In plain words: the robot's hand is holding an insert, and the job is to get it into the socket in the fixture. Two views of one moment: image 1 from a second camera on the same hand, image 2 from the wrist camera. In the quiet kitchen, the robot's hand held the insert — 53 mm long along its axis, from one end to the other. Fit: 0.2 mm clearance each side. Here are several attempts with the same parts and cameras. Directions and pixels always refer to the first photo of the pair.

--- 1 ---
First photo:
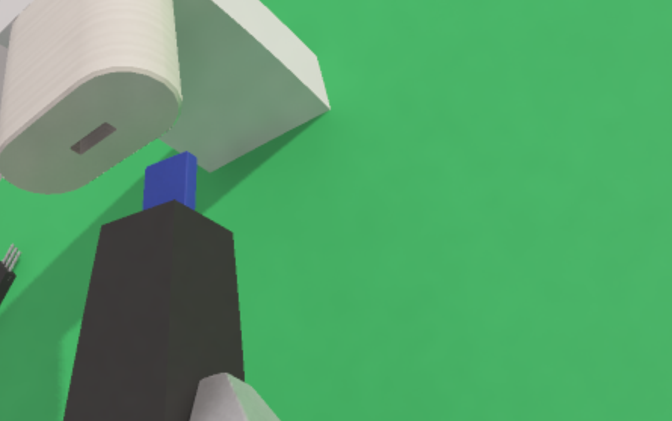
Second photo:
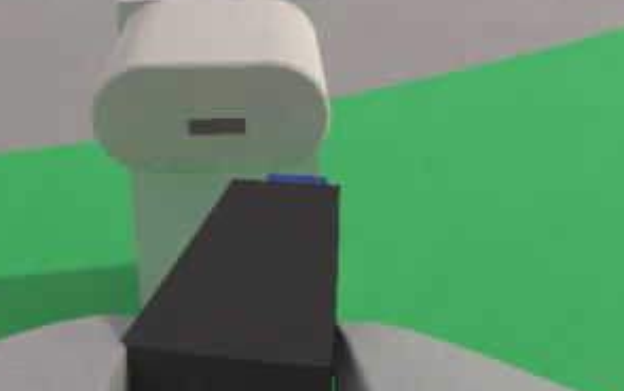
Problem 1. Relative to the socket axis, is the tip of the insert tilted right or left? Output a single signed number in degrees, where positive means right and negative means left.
5

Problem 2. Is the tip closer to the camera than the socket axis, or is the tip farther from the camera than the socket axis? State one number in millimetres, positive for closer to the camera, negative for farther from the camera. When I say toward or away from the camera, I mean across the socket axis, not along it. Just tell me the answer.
4.7

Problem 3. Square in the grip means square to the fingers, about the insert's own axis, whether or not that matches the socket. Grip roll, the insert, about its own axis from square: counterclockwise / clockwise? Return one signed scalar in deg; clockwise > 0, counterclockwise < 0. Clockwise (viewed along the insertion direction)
-3
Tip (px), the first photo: [170, 161]
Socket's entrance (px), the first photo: [92, 138]
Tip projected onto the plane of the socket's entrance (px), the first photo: [167, 118]

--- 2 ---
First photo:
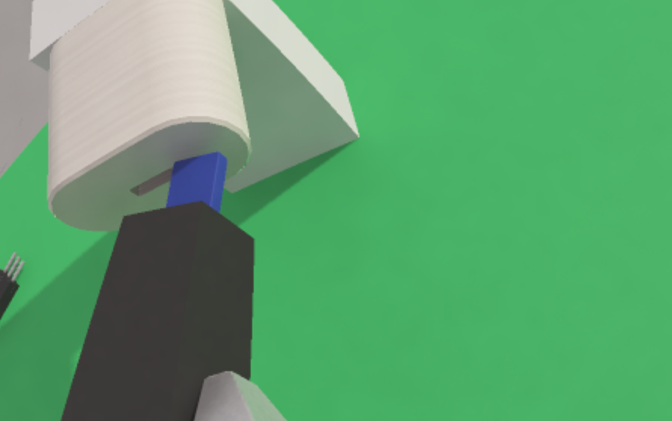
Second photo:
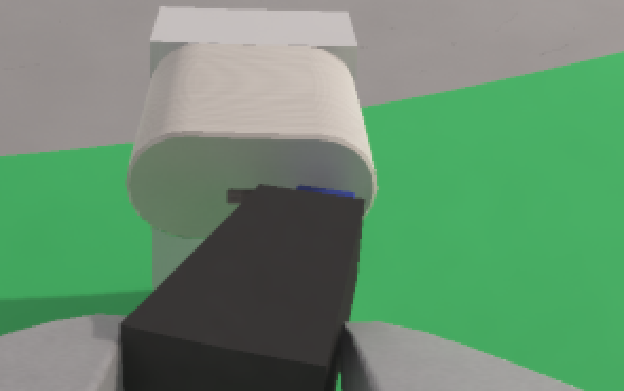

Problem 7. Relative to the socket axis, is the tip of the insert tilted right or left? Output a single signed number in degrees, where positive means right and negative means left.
14

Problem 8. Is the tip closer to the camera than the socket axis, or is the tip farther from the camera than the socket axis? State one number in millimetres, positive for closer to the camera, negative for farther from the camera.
6.9

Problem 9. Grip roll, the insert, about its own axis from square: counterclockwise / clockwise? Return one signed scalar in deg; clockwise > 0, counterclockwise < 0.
0
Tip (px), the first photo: [200, 160]
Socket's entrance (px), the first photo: [155, 182]
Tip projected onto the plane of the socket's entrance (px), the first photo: [199, 153]

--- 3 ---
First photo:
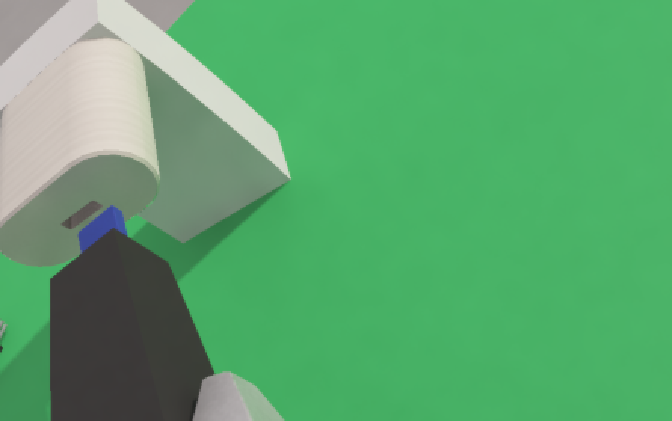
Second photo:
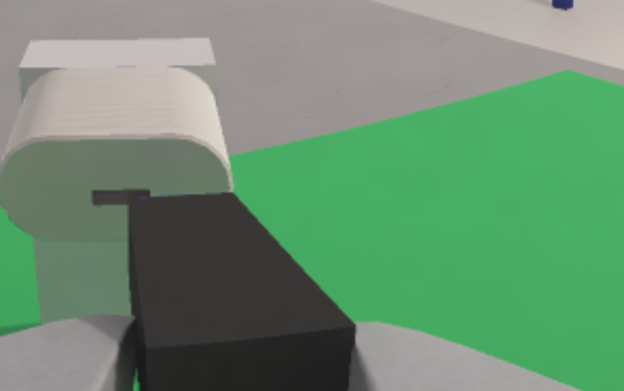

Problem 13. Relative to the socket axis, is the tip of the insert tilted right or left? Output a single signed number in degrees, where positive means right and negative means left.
-6

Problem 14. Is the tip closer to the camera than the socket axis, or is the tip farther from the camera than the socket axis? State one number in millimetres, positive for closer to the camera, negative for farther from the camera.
7.1

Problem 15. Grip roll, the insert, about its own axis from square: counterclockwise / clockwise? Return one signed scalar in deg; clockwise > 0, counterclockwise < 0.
0
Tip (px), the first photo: [99, 221]
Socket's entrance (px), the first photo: [81, 215]
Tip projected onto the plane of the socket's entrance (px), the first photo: [97, 189]

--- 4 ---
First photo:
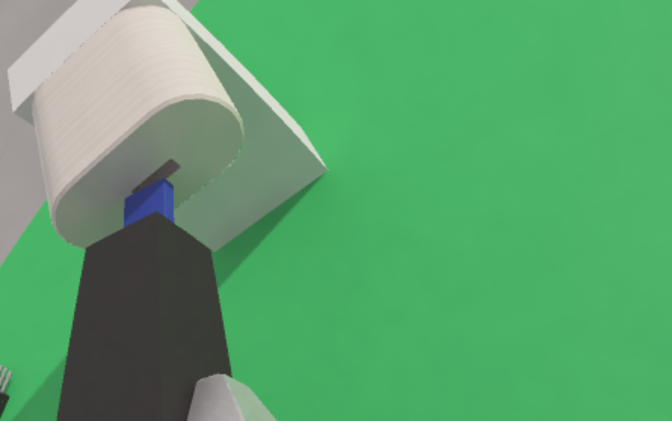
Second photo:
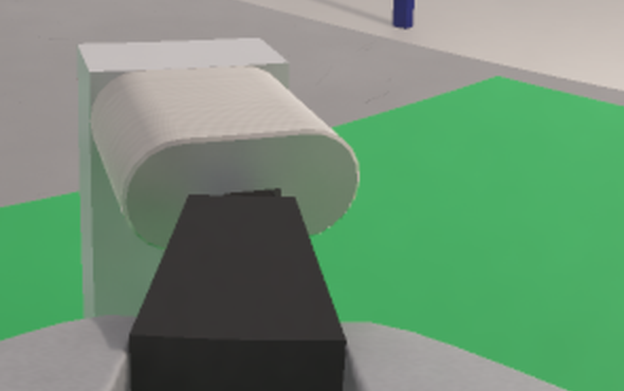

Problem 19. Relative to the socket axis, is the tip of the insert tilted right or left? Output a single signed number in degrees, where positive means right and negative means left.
15

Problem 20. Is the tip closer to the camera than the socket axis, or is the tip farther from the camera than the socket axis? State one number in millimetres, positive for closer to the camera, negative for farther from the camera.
-0.9

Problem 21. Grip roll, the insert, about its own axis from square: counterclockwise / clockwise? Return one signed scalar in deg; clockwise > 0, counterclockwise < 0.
0
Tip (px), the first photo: [148, 191]
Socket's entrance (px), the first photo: [155, 179]
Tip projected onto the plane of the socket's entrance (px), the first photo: [146, 186]

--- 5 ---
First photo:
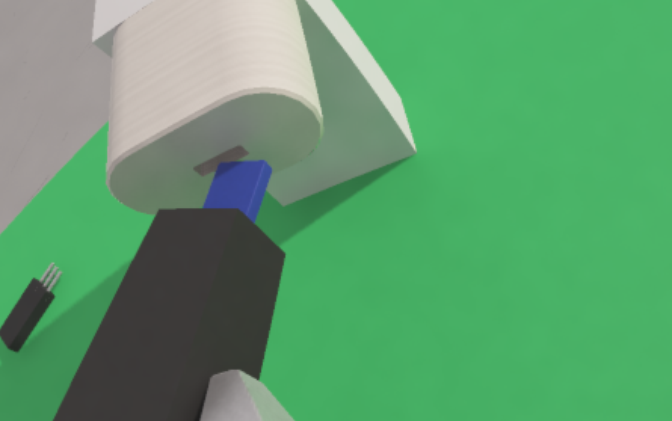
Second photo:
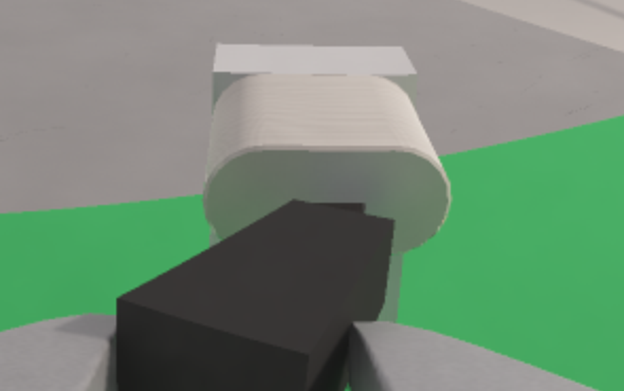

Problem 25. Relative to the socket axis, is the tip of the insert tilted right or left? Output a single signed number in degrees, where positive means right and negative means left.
22

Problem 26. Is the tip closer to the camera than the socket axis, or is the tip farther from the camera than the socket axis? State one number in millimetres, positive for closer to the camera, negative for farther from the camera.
2.0

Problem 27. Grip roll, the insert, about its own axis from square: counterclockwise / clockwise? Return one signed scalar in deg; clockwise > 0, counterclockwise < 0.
2
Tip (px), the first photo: [245, 165]
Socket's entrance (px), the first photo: [220, 161]
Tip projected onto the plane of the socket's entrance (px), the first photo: [244, 151]
